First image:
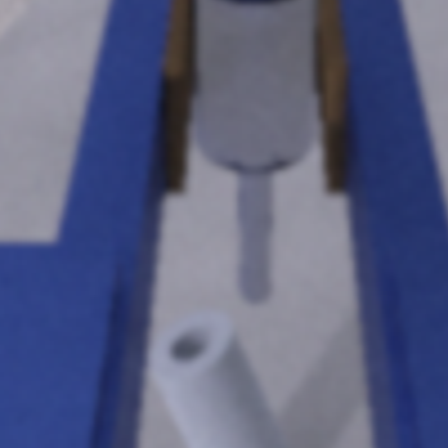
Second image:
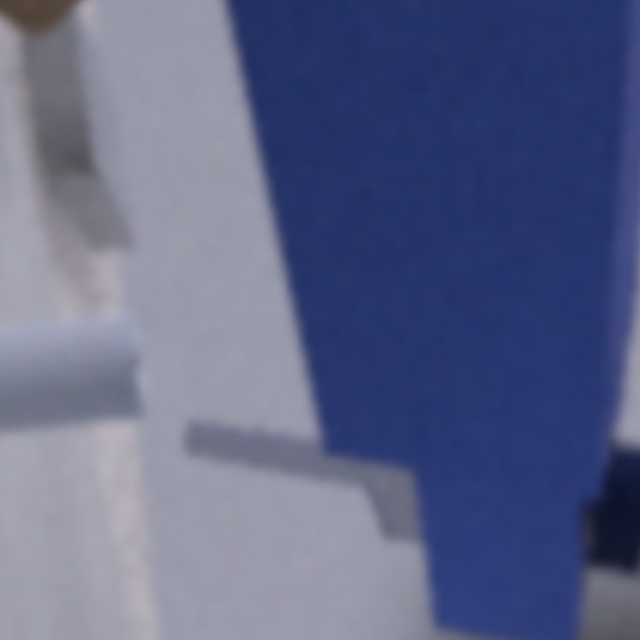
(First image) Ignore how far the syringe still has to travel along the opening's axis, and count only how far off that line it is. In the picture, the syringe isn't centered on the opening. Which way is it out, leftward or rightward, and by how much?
Rightward, 9.7 mm

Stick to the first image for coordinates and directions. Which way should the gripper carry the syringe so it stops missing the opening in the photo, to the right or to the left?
It should carry it to the left.

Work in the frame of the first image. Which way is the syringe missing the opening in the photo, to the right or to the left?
It's missing it to the right.

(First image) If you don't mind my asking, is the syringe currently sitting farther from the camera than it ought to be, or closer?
closer

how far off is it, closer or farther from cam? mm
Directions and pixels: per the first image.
closer, 4.1 mm

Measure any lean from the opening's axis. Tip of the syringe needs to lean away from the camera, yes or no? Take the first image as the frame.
No

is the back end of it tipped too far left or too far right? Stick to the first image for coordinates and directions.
right

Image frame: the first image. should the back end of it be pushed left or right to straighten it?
left
